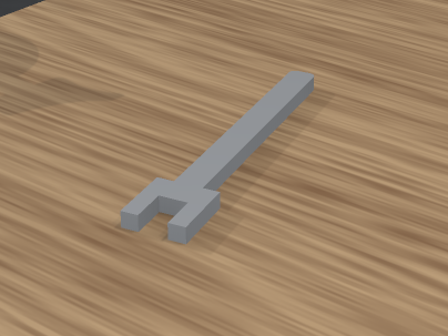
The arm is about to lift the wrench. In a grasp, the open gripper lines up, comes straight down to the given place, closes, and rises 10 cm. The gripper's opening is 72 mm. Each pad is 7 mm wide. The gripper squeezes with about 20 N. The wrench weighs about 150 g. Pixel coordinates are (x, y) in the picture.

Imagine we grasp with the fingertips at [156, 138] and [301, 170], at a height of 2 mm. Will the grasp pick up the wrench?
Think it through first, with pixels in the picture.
Way in: clear.
The fingers overlap it by 6 mm from their tips.
Width at the pads: 12 mm
Once gripped, the pads press on it head-on.
Weight: about 150 g
Center of mass: [230, 150], 0 mm horizontally from the middle of where it's gripped
The pads can hold that.
Answer: Yes.
